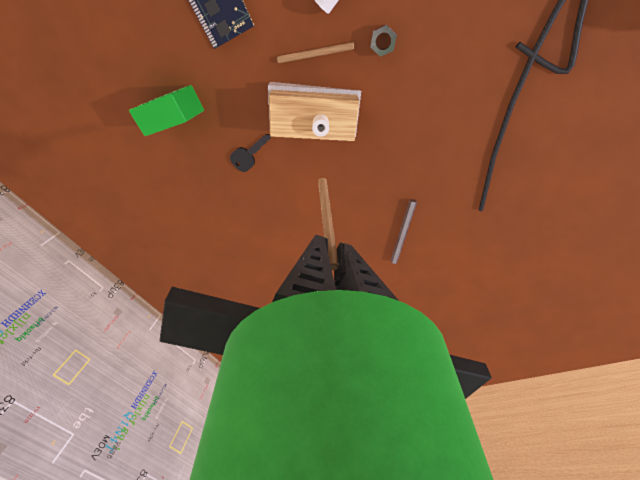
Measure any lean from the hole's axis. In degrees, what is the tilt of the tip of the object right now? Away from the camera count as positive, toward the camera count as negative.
-11°

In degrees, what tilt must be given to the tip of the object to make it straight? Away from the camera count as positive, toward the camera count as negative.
+11°

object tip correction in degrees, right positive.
4

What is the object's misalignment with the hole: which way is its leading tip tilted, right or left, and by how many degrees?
Left, 4 degrees

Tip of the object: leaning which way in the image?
Left
